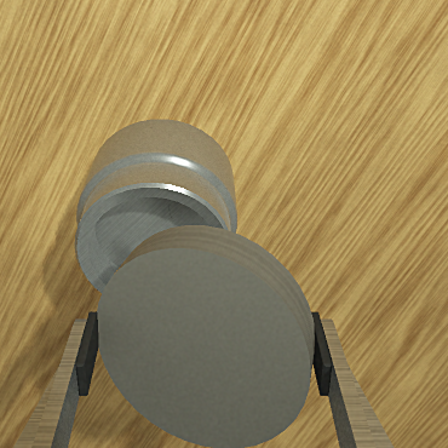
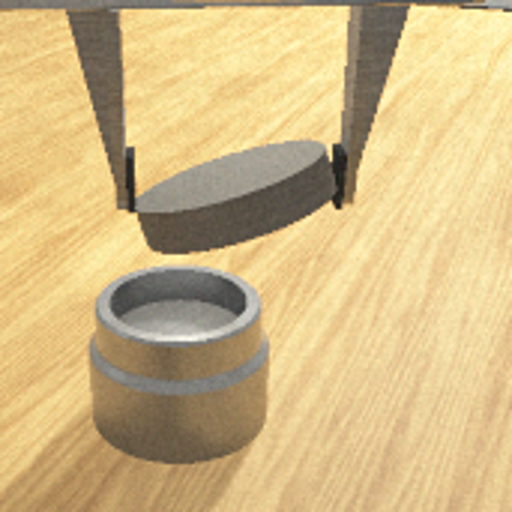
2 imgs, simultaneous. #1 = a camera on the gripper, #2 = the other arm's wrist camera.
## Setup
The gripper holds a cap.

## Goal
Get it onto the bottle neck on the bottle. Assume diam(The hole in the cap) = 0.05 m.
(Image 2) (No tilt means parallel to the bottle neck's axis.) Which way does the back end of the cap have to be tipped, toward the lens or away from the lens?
Toward the lens
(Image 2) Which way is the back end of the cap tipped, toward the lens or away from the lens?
Away from the lens
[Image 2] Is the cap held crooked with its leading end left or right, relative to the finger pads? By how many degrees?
Right, 16.8 deg
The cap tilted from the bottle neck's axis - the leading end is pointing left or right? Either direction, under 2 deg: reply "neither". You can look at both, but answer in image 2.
Right
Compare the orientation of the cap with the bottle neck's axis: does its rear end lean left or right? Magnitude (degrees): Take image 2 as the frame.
Left, 17.3 deg
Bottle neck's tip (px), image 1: [153, 252]
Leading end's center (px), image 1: [210, 320]
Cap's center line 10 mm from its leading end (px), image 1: [198, 347]
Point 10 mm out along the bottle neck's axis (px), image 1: [149, 275]
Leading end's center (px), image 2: [240, 214]
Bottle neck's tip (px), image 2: [178, 300]
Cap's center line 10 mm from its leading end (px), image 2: [229, 180]
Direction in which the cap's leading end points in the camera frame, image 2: [0.30, 0.90, 0.33]
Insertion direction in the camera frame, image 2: [0.01, 0.88, 0.48]
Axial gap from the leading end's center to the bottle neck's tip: 26 mm
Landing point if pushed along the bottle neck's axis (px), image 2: [238, 298]
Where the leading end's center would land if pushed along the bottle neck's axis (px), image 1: [209, 252]
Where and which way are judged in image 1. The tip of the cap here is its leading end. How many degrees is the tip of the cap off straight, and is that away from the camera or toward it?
7.6°, away from the camera
